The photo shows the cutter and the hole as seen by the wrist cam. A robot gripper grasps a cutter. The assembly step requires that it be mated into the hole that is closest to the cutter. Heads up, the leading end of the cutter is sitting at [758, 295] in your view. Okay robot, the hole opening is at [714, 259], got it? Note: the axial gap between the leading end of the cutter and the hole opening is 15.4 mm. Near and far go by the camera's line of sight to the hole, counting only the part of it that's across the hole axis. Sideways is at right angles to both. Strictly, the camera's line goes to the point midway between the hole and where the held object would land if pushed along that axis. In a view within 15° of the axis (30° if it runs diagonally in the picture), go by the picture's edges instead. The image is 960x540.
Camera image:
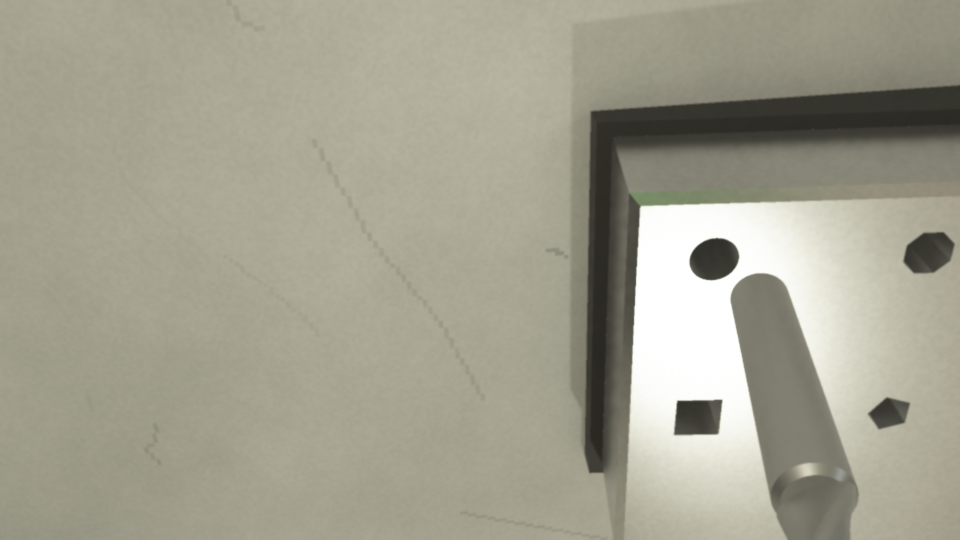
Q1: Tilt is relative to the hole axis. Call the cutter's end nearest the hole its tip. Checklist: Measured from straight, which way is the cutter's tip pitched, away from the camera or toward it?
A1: The tip is pitched 8° away from the camera.

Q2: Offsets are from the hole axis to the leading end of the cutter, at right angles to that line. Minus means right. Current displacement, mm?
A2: -2.8 mm

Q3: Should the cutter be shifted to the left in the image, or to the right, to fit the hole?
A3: It should be shifted to the left.

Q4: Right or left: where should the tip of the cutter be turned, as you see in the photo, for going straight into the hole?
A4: left

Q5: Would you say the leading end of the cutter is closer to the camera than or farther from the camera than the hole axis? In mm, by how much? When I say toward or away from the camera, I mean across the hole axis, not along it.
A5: closer, 3.4 mm

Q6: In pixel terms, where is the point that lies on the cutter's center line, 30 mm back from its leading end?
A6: [808, 475]

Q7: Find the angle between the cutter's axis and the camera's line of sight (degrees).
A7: 27 deg

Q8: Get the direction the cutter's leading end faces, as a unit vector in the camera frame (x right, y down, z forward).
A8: [0.17, -0.42, 0.89]

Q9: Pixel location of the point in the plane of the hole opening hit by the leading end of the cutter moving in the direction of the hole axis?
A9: [725, 228]

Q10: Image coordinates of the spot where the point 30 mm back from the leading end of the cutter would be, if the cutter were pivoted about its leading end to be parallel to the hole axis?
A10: [860, 506]
